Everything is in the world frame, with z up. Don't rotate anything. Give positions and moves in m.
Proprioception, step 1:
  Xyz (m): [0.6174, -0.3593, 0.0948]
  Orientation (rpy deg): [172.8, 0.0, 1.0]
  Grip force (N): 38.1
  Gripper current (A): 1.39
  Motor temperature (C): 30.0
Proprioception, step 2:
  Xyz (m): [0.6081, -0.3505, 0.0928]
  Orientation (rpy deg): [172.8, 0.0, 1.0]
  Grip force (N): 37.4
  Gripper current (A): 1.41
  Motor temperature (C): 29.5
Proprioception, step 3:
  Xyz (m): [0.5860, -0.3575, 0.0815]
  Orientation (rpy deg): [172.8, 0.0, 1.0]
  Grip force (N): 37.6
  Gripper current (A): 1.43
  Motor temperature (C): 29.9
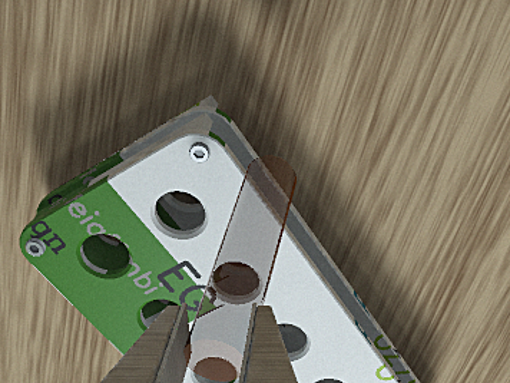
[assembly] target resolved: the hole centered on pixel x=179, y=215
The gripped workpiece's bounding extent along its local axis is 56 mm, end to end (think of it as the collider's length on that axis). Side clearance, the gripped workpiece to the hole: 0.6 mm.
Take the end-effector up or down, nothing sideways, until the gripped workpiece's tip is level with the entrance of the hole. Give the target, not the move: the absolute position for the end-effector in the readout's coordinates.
[0.5860, -0.3575, 0.0725]
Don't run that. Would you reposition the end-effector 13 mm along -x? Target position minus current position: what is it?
[-0.0130, 0.0000, 0.0000]
